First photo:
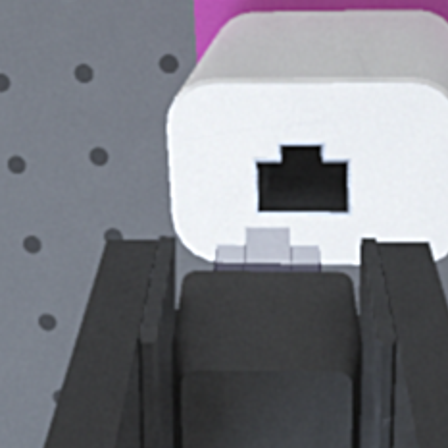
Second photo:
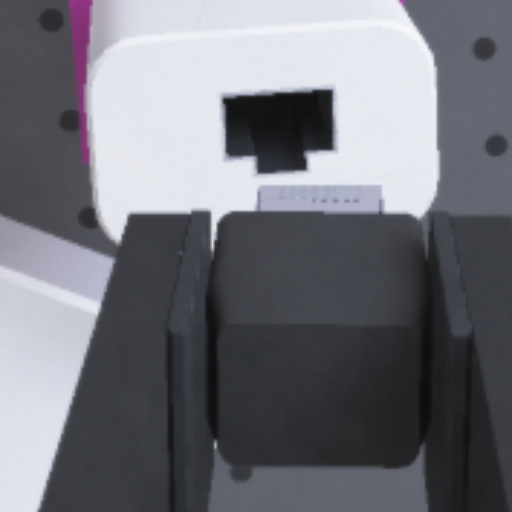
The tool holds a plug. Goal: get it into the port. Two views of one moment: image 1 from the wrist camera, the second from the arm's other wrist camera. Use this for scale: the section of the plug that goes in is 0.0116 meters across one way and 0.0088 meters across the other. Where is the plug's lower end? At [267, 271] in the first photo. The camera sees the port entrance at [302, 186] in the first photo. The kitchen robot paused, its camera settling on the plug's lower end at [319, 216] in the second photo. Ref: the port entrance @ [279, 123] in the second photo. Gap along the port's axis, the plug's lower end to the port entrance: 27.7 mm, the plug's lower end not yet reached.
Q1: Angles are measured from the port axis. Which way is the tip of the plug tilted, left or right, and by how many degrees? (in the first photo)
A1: Left, 7 degrees

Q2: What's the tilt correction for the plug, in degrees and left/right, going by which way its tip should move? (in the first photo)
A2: 7° right

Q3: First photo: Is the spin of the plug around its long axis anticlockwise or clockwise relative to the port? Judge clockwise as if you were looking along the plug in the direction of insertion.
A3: Clockwise

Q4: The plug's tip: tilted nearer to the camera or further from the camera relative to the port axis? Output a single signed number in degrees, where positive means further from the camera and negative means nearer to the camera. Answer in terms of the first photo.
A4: +2

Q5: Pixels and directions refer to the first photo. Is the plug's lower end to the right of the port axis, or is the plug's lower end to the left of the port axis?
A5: Left

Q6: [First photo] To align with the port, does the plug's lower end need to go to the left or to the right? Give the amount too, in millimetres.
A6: Right, 1.2 mm
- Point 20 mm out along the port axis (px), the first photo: [286, 244]
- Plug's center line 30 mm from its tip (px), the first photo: [266, 403]
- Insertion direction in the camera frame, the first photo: [0.14, -0.25, 0.96]
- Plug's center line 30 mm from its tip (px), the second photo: [318, 365]
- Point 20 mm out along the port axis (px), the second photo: [297, 188]
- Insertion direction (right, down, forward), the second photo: [-0.10, -0.24, 0.96]
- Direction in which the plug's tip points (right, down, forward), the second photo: [0.02, -0.25, 0.97]
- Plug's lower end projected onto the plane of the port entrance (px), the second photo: [290, 122]
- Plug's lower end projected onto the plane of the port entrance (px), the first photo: [292, 187]

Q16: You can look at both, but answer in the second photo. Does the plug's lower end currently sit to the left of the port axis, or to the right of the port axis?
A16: Right

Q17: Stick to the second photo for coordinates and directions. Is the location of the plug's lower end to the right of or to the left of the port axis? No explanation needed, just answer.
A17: Right
